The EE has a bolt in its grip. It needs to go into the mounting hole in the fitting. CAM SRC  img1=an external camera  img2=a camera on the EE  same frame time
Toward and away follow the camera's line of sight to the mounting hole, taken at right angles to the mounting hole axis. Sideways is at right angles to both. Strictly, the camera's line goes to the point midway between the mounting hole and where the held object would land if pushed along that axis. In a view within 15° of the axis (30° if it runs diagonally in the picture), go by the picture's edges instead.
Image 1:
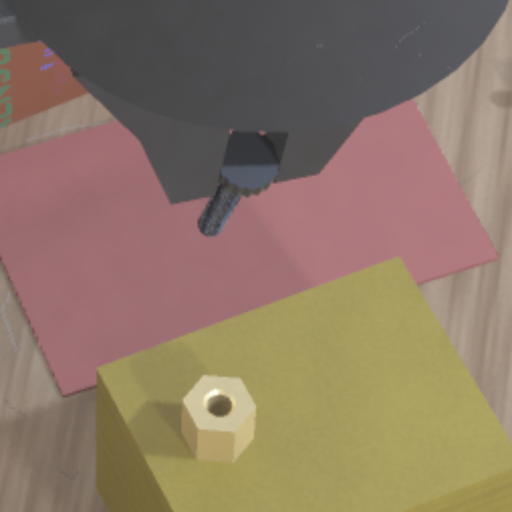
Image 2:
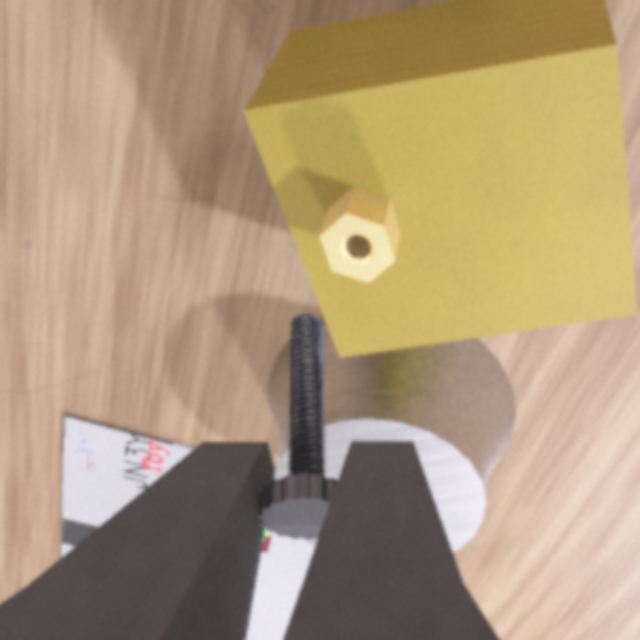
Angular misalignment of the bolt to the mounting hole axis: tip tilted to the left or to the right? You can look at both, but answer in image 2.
Left
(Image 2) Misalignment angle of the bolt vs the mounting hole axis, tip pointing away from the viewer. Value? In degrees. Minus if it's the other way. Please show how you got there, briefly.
Tip at (307, 323)
20 mm back along its center line: (306, 466)
If it were straight, that would be at (274, 432)
The difference has a component of 30.4 px away from the viewer
At about 6.8 px/mm, that's 30.4 / 6.8 = 4.5 mm
Its rear end leans asin(4.5 / 20) = 13° that way, so its tip points toward the viewer
Answer: -13
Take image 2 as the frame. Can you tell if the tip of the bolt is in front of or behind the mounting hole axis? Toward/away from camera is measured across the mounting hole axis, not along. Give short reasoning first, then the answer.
Image 2: tip at (307, 323), mounting hole at (357, 249)
Image 1: tip at (209, 225), mounting hole at (219, 403)
Let g be the gap along the axis, d the offset away from image 2's camera, and s the offset to the right in image 2
s ≈ -3.7 mm
In image 2 it looks 10.1 mm out along the axis: 0.5 g + 0.87 d + 0.02 s = 10.1
In image 1 it looks 26.9 mm out along the axis: 0.55 g - 0.84 d - 0.05 s = 26.9
Solving: g = 35.4 mm, d = -8.6 mm
Answer: In front
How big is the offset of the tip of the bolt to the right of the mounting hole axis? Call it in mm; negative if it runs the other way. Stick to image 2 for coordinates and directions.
-3.7
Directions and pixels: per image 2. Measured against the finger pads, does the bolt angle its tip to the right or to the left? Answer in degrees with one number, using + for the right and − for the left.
-6
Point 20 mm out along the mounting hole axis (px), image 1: (223, 333)
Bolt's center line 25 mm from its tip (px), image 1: (245, 162)
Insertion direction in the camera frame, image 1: [-0.05, 0.49, 0.87]
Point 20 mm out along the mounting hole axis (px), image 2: (339, 319)
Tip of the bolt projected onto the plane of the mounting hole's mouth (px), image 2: (347, 190)
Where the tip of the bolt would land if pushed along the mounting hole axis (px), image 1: (202, 355)
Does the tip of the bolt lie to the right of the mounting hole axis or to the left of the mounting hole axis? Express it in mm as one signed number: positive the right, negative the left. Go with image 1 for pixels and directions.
-3.2
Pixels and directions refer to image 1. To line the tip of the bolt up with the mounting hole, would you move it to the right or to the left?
Right
